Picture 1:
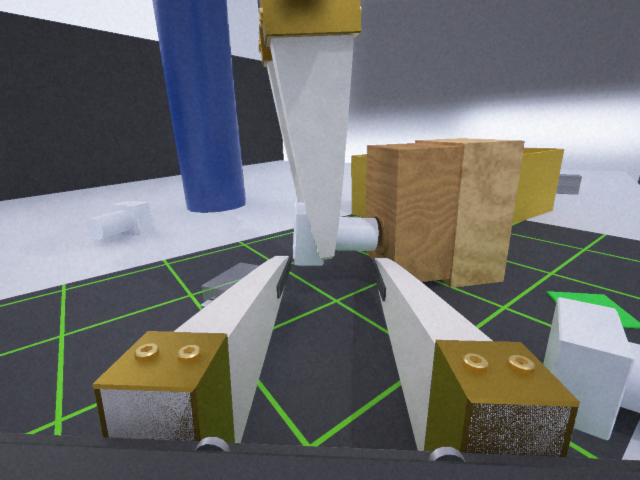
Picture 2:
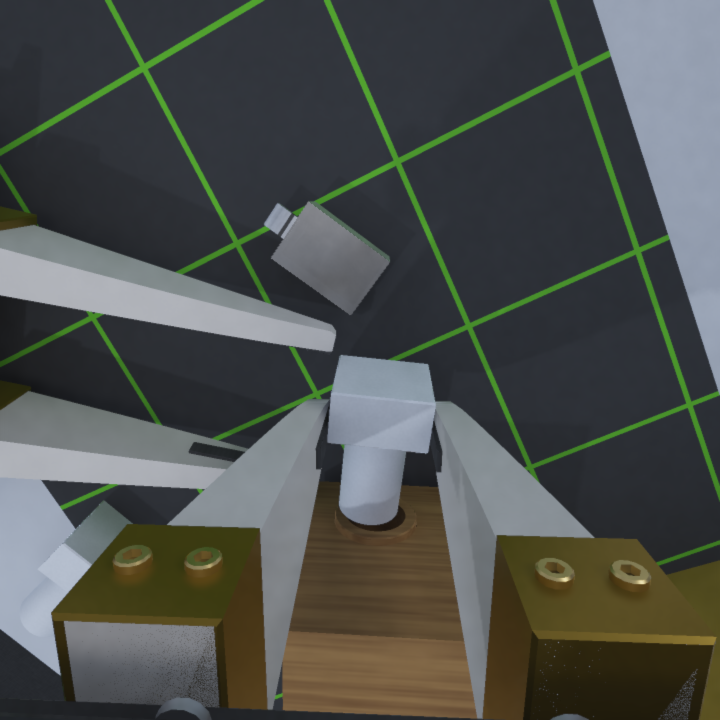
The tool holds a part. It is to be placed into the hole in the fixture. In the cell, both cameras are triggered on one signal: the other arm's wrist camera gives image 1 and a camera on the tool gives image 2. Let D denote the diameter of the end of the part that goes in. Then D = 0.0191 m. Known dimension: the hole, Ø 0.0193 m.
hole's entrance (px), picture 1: [376, 232]
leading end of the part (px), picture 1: [373, 234]
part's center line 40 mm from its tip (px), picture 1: [304, 232]
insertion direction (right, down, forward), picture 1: [0.99, -0.09, 0.14]
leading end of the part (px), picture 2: [368, 505]
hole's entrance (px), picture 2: [375, 513]
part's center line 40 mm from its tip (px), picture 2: [381, 394]
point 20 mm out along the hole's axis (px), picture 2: [378, 457]
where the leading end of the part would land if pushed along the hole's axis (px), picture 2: [368, 513]
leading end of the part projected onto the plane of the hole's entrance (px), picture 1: [378, 234]
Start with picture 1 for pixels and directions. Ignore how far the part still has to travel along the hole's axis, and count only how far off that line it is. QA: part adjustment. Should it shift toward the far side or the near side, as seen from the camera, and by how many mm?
Far side, 2.3 mm
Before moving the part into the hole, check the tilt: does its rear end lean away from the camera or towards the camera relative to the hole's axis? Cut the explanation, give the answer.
away
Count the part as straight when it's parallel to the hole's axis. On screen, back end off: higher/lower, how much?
Higher, 6.7°
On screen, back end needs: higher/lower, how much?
Lower, 6.7°
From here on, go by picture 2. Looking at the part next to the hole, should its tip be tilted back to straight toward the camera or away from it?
Its tip should be tilted back toward the camera.
